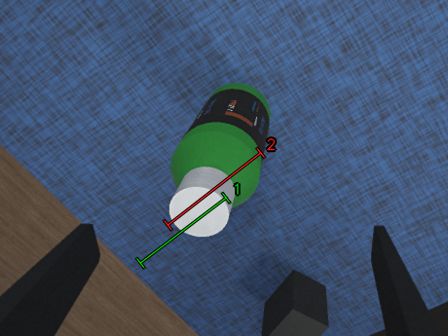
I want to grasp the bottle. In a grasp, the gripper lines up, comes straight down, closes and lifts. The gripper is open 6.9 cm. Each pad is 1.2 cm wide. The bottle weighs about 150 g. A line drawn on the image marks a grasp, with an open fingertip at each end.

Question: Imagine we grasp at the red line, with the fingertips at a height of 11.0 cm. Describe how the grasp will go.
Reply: It's held firmly, and lifts cleanly.
